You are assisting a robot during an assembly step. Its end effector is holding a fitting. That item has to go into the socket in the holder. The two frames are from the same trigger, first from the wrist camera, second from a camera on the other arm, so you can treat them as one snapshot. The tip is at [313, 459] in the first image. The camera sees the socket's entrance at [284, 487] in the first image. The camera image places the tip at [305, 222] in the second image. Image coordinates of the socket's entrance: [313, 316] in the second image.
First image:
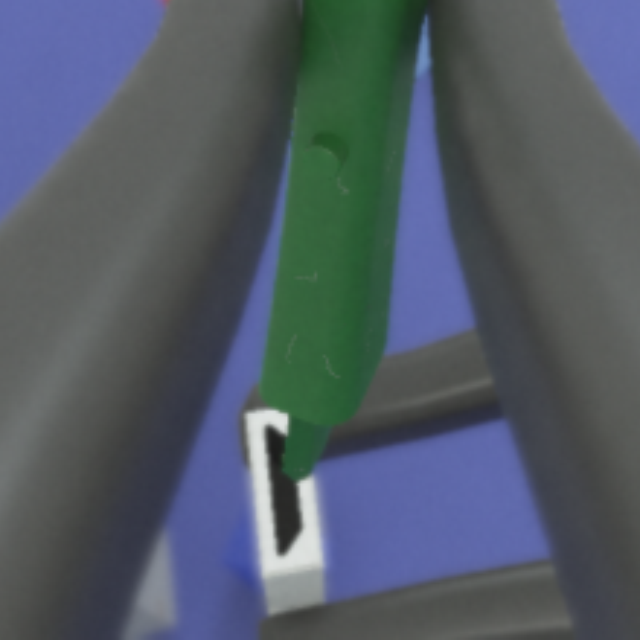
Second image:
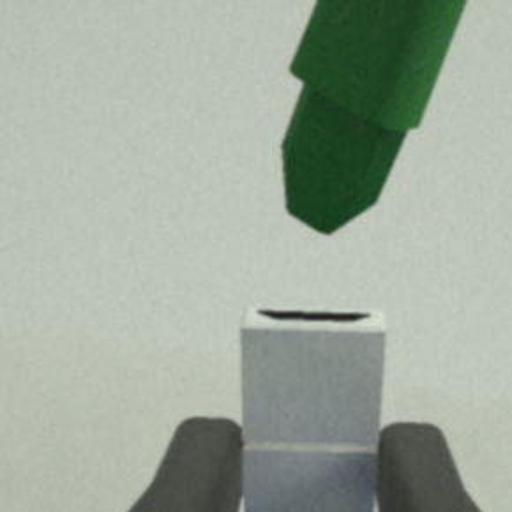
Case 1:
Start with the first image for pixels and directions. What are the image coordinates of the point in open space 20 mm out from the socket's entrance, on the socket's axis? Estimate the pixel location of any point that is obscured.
[277, 414]

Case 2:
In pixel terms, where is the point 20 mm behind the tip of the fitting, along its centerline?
[333, 291]

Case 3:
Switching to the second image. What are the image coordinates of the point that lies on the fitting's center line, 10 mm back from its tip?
[345, 120]

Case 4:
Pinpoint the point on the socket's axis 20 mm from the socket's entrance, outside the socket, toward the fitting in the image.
[319, 106]

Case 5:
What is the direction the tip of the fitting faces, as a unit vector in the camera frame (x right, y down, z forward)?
[-0.38, 0.75, 0.54]

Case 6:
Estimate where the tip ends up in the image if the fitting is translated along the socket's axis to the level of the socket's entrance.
[303, 325]

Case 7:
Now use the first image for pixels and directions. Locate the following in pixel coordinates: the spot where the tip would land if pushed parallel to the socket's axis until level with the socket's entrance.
[314, 493]

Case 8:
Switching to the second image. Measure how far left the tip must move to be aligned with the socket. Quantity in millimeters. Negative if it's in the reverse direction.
-1.0

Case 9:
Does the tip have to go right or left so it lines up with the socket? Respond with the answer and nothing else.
right

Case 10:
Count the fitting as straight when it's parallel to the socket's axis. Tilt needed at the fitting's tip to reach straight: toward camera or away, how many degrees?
Toward, 8°

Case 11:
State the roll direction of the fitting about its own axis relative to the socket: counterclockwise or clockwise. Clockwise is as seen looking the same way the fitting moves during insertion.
clockwise

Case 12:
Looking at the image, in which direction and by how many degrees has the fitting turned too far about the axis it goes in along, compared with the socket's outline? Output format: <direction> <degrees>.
clockwise 29

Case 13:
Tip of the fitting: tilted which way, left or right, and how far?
19° to the left

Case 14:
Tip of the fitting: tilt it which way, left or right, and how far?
19° to the right

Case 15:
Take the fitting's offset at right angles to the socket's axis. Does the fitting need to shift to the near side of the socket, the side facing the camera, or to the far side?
far

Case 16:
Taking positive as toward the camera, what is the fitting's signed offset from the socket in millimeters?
+2.6 mm

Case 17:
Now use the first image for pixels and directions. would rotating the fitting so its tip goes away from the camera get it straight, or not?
yes

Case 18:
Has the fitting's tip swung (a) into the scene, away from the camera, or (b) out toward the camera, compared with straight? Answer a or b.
b
